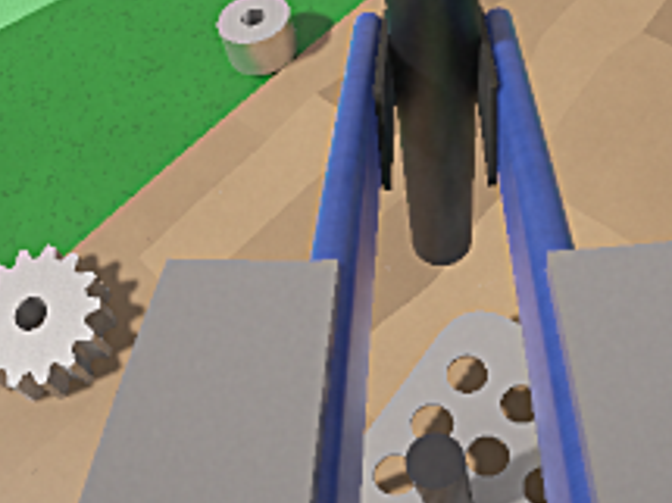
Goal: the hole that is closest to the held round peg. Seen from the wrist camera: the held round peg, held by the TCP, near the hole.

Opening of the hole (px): (467, 374)
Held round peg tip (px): (441, 239)
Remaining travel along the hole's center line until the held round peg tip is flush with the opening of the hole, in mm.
Can't tell exactly at this size: roughly 75 to 98 mm. A closer look would help.
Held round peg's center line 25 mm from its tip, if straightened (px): (432, 166)
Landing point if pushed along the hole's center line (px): (459, 376)
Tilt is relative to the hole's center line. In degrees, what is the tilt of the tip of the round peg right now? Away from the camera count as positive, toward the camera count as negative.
+4°
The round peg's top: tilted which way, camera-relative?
Toward the camera.
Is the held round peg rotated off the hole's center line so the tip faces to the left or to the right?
Left
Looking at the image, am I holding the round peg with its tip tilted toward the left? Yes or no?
Yes
